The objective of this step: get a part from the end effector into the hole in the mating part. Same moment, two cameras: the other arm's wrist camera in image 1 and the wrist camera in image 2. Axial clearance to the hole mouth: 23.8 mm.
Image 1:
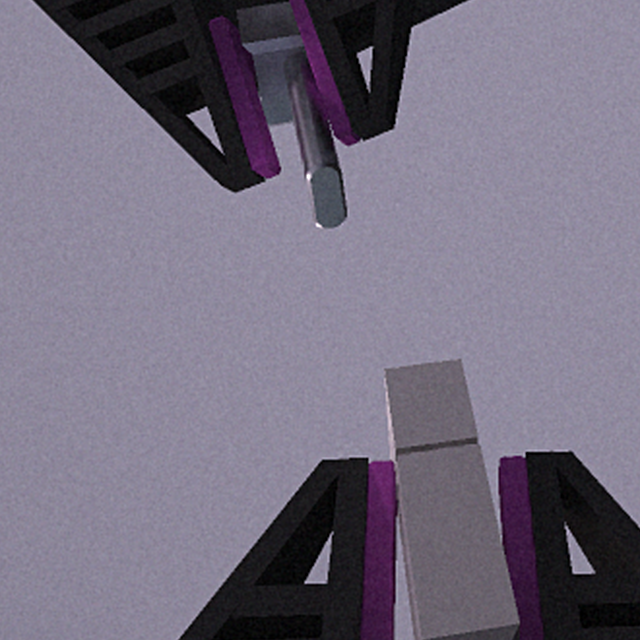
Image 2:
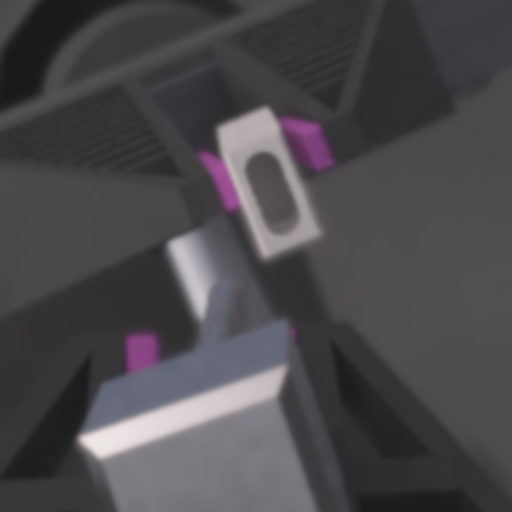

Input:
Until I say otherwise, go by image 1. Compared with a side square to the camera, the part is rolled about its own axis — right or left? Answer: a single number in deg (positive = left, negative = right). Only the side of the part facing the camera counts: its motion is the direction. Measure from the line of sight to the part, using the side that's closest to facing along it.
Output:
-3
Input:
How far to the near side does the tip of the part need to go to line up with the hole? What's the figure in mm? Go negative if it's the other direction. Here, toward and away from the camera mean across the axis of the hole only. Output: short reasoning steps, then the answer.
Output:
Tip at (327, 198), hole at (424, 407)
Gap along the axis ≈ 23.8 mm
Pushed straight in, it lands at (345, 377)
Its miss has a component of 42.4 px to the near side
Scale that way ≈ 8.27 px/mm
Offset = 42.4 / 8.27 = 5.1 mm
Answer: -5.1
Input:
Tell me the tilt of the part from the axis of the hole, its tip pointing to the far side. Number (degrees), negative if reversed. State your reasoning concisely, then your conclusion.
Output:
Tip at (327, 198)
30 mm back along its center line: (294, 50)
If it were straight, that would be at (313, 49)
The difference has a component of 2.0 px to the near side
At about 6.99 px/mm, that's 2.0 / 6.99 = 0.3 mm
Its back end leans asin(0.3 / 30) = 1° that way, so its tip points to the far side
Answer: 1
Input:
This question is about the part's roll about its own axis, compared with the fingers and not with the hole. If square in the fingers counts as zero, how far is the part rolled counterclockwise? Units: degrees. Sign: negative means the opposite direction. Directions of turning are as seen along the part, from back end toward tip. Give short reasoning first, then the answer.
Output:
Across its tip, its midline runs from (310, 201) to (345, 194)
Square in the fingers, that would run from (311, 205) to (343, 190)
So it's rolled about 17° counterclockwise
Answer: 17
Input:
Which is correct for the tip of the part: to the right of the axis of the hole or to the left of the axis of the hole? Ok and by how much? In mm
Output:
Left, 6.1 mm
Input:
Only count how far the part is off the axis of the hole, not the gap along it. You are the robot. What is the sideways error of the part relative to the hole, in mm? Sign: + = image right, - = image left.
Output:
-6.1 mm
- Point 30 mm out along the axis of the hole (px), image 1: (386, 192)
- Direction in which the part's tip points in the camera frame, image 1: [0.24, 0.52, -0.82]
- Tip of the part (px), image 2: (240, 329)
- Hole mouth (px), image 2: (272, 193)
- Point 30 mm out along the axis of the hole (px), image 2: (296, 257)
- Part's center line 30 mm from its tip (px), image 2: (221, 495)
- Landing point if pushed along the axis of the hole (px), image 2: (231, 264)
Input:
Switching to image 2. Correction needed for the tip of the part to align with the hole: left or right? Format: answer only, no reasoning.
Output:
Right
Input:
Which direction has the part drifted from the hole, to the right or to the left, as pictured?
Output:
It has drifted to the left.
